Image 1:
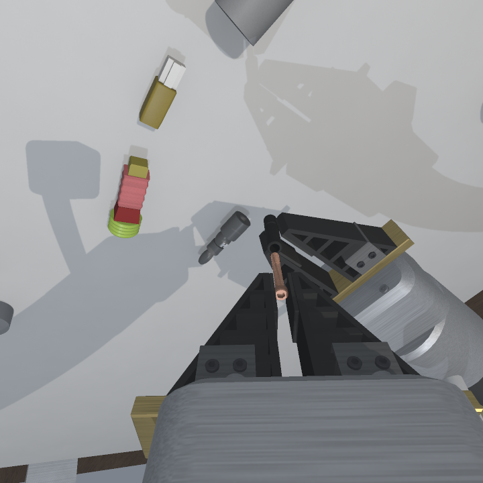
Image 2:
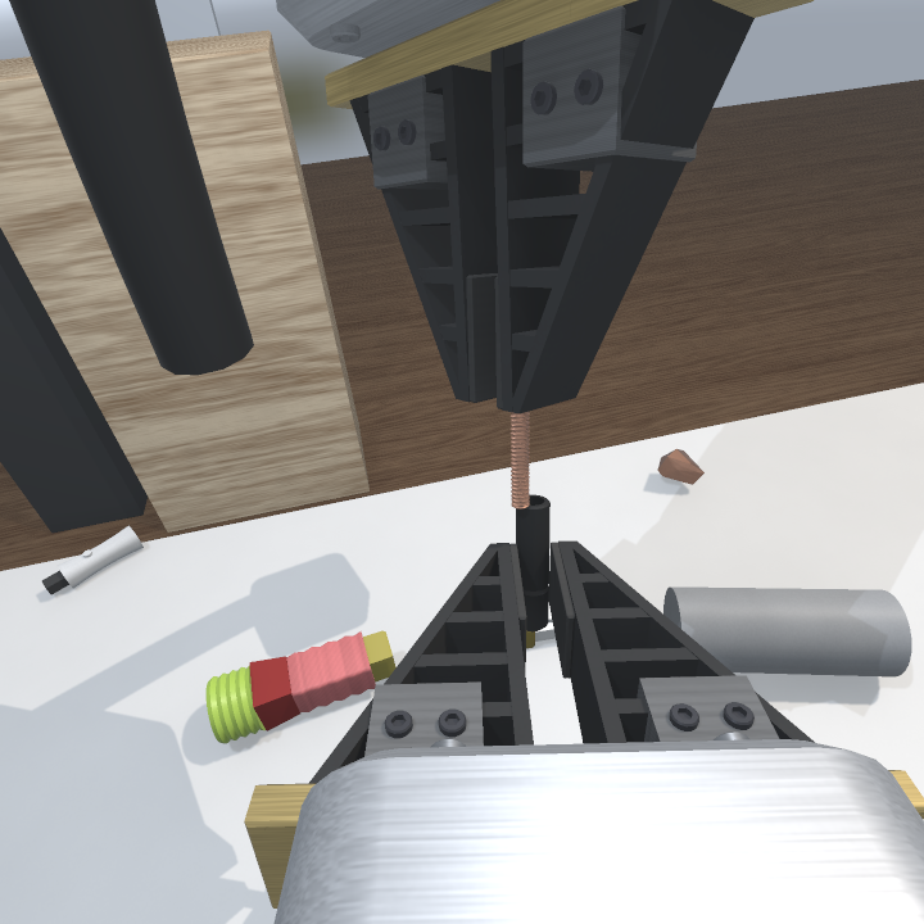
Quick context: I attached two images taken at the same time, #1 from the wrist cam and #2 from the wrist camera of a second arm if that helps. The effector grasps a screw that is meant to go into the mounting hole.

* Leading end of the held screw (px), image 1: (274, 255)
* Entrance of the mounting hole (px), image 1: (274, 248)
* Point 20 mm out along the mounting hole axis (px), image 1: (278, 272)
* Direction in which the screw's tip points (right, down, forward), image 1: [0.00, -0.50, 0.86]
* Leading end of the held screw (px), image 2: (520, 505)
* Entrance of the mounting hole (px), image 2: (532, 500)
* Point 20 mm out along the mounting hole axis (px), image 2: (533, 411)
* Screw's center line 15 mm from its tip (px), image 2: (520, 438)
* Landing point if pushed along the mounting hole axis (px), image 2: (520, 506)
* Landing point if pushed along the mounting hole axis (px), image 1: (274, 255)
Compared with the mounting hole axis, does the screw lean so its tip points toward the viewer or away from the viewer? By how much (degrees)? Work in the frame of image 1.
0.0°
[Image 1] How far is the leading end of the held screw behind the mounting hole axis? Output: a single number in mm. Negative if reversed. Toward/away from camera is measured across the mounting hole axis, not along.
4.0
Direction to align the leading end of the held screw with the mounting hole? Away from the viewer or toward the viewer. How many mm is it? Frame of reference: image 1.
Toward, 4.0 mm
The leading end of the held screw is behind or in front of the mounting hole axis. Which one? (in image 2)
In front
